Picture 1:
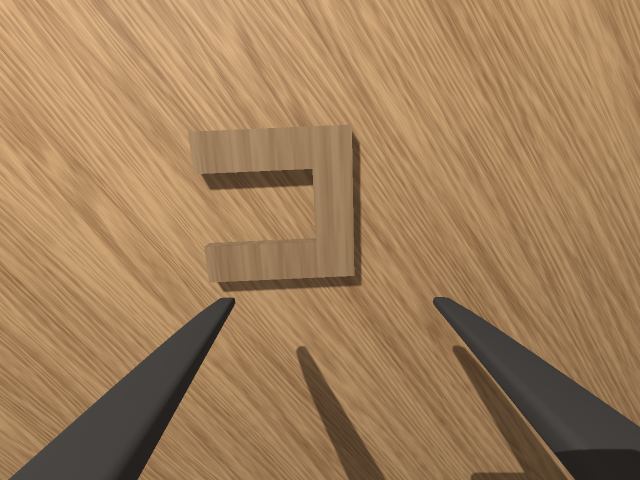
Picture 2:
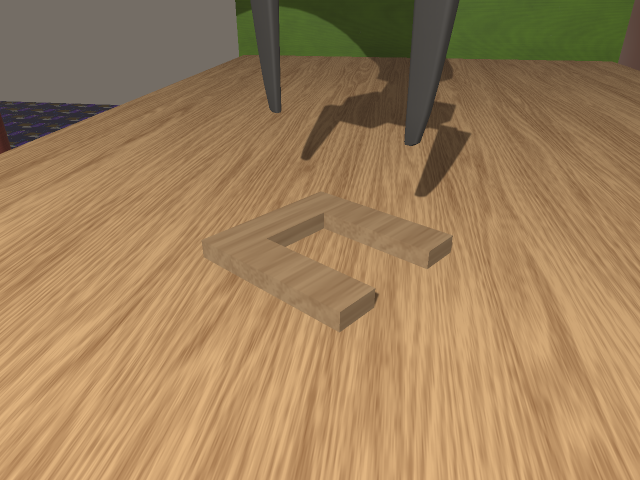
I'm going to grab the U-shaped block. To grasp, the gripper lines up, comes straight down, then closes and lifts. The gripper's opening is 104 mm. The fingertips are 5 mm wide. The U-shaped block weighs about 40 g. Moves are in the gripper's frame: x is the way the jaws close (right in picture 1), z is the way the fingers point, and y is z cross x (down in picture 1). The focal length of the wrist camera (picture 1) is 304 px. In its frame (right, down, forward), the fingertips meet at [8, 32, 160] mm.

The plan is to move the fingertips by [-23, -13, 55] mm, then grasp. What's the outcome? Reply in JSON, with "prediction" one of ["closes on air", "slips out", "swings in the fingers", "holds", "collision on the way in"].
{"prediction": "collision on the way in"}

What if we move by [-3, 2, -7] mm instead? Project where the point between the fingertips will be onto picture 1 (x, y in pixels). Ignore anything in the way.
[329, 310]

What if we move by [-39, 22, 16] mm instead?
[266, 323]

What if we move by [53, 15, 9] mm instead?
[426, 319]

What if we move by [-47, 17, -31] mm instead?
[231, 367]
